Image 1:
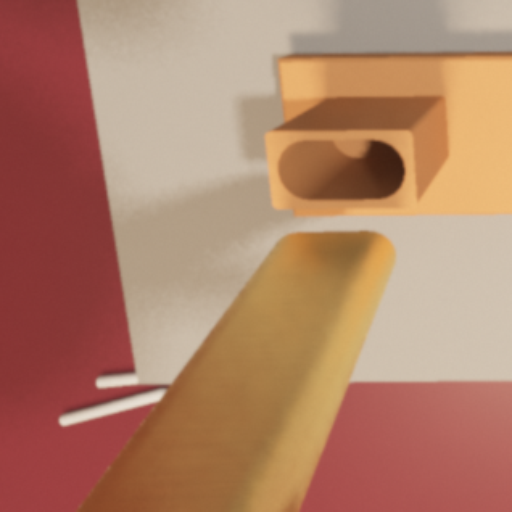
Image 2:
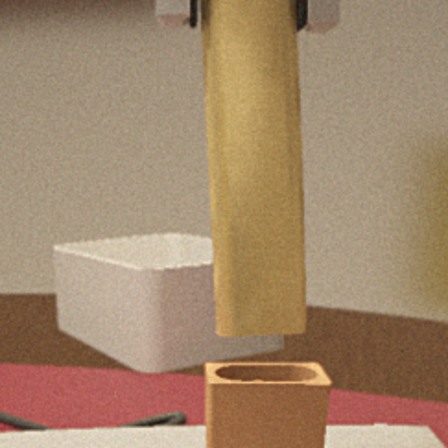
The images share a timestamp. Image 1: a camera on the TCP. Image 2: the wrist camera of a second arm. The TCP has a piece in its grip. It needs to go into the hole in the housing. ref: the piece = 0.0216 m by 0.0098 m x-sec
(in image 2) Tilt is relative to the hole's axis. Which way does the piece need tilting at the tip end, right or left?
Left
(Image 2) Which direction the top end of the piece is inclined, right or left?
It is inclined to the left.
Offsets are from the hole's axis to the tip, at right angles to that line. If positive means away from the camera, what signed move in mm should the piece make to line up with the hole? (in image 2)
-14 mm
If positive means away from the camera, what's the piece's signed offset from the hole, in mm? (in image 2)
+14 mm
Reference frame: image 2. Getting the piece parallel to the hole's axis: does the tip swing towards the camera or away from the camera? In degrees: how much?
away, 3.8°
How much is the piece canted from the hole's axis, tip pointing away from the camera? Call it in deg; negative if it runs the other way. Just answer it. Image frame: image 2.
-3.8
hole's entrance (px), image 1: [341, 170]
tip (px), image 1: [334, 256]
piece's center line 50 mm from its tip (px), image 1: [225, 452]
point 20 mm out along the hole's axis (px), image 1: [301, 206]
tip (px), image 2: [261, 331]
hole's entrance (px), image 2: [266, 372]
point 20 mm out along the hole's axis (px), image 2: [270, 285]
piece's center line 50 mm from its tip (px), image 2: [254, 124]
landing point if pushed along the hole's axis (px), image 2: [260, 354]
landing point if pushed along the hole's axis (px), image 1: [345, 244]
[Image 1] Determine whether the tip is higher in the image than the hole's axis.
no
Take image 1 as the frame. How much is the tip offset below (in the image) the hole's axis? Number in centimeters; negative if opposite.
1.4
